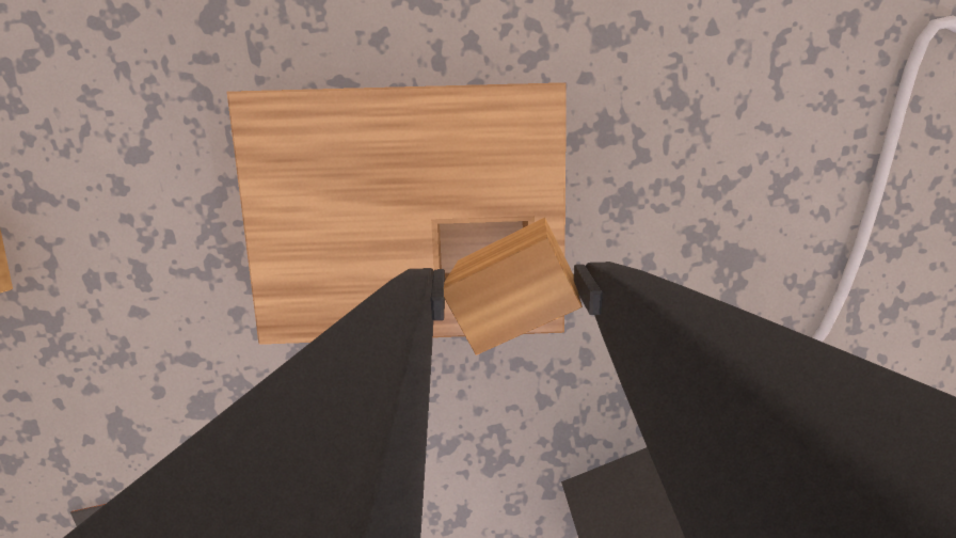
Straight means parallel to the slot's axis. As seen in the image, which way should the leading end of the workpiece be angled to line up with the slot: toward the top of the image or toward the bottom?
bottom

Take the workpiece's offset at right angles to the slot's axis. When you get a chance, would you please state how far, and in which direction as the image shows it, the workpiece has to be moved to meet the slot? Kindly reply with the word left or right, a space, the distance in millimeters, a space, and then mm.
left 6.3 mm

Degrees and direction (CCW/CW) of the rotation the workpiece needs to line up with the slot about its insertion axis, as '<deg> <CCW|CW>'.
26 CW

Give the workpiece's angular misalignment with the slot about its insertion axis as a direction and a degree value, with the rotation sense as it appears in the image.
anticlockwise 26 deg

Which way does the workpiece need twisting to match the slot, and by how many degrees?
Clockwise, 26°

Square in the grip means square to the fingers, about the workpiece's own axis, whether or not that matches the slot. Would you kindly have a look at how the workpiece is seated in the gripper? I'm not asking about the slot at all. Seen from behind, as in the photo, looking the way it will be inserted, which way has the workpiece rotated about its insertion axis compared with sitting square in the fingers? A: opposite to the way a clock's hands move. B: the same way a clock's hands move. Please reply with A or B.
A

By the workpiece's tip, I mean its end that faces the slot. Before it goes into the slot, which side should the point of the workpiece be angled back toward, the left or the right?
It should be angled back toward the left.

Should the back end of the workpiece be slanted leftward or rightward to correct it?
It should be slanted rightward.

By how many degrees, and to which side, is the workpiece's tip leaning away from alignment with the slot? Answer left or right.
8 degrees, right
